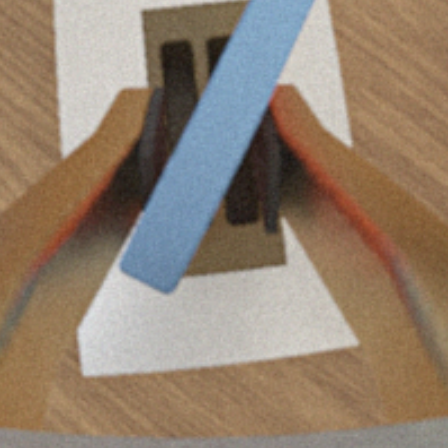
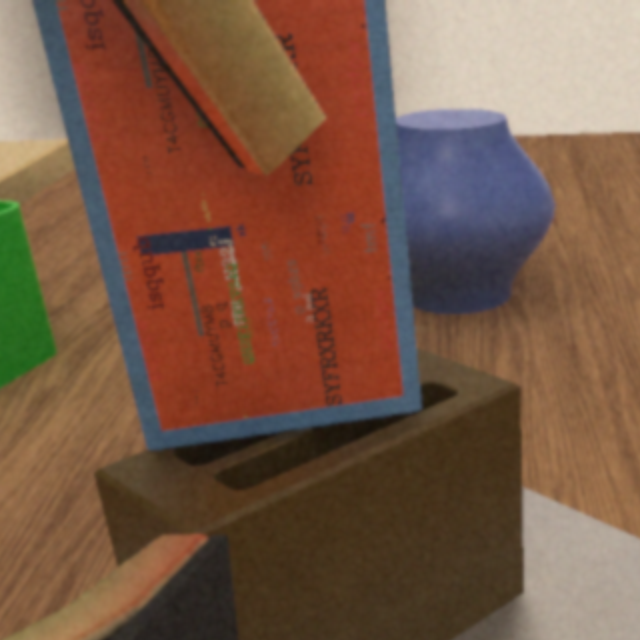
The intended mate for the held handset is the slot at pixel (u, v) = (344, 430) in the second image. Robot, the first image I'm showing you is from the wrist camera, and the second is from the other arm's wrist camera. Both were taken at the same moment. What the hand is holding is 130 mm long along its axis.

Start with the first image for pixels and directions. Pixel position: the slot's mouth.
(232, 128)

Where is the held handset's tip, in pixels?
(208, 156)

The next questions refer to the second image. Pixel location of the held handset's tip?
(287, 423)

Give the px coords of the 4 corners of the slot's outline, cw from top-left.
(208, 474), (430, 379), (462, 391), (238, 492)

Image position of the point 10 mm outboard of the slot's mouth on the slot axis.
(340, 391)

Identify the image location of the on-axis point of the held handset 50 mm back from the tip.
(251, 215)

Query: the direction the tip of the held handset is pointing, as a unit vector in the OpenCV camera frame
[0.04, 0.85, 0.53]

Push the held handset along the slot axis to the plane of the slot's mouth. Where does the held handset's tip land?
(288, 431)

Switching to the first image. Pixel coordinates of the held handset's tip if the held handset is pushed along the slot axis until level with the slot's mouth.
(207, 157)

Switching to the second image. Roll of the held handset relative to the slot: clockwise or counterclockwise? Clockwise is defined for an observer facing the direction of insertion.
Clockwise

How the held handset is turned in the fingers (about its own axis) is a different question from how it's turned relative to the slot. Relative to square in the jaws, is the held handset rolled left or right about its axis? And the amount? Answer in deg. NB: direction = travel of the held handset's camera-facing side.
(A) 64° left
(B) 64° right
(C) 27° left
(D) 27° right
C

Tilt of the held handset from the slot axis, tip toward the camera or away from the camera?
Away

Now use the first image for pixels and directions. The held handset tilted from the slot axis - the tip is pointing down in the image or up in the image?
Up

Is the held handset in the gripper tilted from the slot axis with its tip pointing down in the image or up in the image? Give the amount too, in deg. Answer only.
Up, 2°

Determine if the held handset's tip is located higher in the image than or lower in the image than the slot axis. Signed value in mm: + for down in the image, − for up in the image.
10.2

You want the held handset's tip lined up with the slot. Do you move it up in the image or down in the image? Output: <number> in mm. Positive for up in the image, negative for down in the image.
10.2
